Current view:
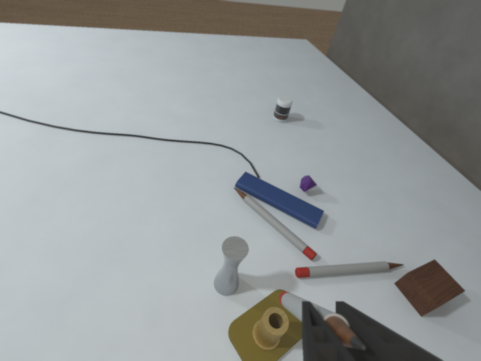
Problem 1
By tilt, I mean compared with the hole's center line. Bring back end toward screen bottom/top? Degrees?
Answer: Toward screen top, 26°
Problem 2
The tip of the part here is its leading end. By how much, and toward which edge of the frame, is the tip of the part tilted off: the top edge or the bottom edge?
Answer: 26° toward the top edge
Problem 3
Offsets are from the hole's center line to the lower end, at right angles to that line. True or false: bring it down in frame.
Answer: True
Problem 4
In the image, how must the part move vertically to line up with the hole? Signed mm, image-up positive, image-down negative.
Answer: -6 mm
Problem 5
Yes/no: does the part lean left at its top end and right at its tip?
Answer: yes
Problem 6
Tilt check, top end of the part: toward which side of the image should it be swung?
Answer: Right
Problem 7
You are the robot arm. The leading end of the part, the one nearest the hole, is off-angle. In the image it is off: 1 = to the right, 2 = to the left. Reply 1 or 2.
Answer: 1
